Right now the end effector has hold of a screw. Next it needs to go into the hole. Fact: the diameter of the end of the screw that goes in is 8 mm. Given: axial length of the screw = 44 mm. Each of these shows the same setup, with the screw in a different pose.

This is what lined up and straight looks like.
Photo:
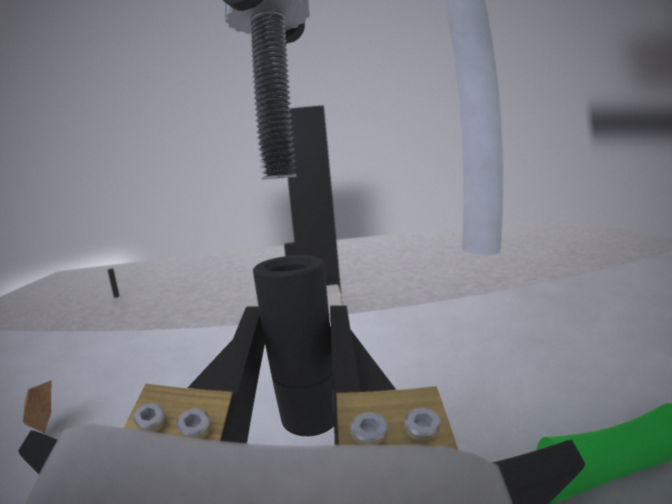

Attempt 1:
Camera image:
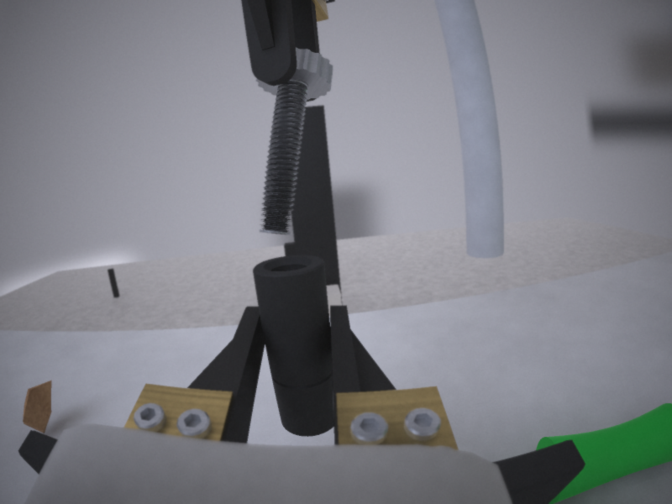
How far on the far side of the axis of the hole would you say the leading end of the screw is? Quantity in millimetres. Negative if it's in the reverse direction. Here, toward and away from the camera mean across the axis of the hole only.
+5.3

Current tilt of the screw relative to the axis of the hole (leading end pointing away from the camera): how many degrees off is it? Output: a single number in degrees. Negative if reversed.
-10
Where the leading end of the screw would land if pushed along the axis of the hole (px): (278, 259)
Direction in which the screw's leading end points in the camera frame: [-0.10, 0.99, 0.03]
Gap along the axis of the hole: 6.3 mm

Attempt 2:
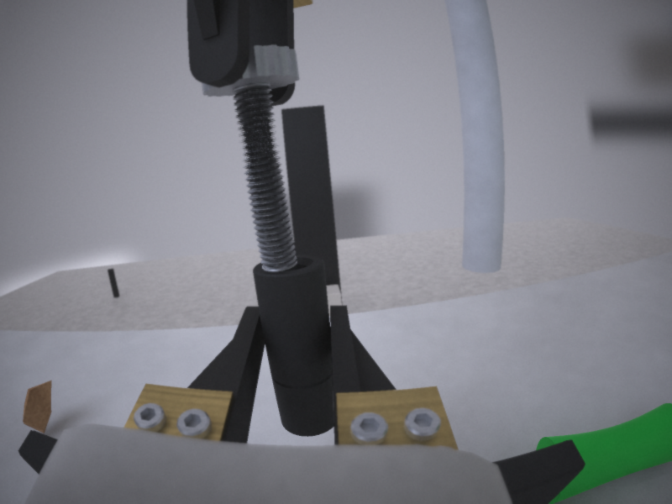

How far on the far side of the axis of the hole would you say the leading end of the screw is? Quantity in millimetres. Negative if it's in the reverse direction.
-2.7

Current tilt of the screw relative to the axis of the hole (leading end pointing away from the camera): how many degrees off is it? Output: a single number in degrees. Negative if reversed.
+7
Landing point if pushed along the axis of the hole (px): (280, 268)
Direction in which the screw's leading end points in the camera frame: [0.12, 0.93, 0.35]
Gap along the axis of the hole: 0.6 mm

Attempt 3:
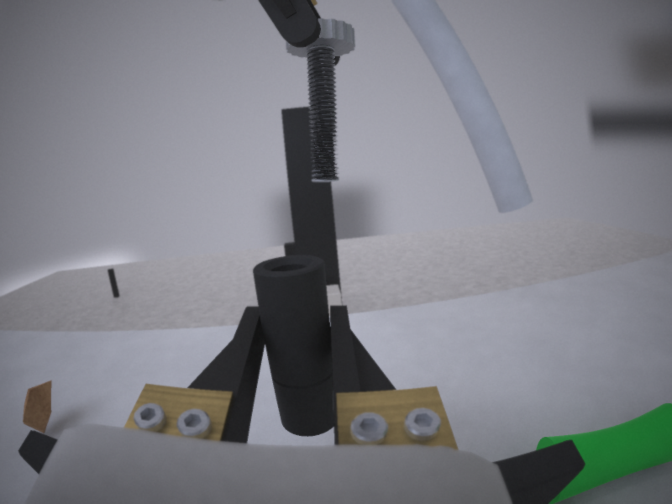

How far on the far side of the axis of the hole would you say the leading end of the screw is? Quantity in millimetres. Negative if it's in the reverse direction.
+20.5

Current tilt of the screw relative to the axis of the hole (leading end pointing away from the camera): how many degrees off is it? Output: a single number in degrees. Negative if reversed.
+3
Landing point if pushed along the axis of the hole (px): (330, 241)
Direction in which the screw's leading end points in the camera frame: [0.04, 0.96, 0.28]
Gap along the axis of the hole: 17.2 mm

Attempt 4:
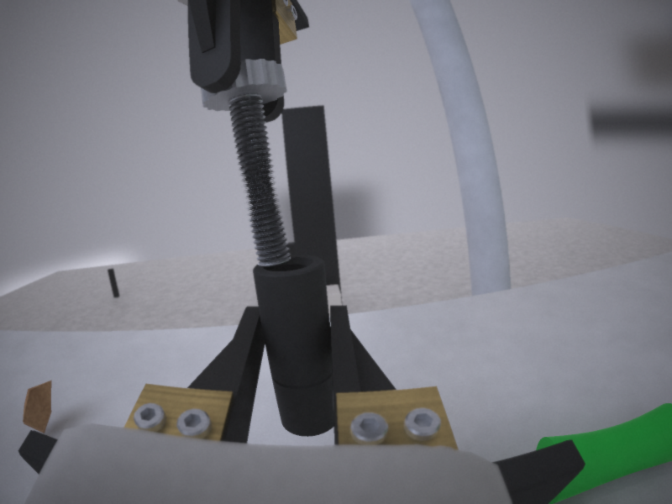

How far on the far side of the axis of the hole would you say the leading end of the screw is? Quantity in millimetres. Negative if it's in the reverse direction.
+1.3

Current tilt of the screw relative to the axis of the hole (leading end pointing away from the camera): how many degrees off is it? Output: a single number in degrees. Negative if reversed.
-2
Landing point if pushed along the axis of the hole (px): (275, 263)
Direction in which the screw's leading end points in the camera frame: [0.17, 0.96, 0.21]
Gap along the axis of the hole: 0.5 mm
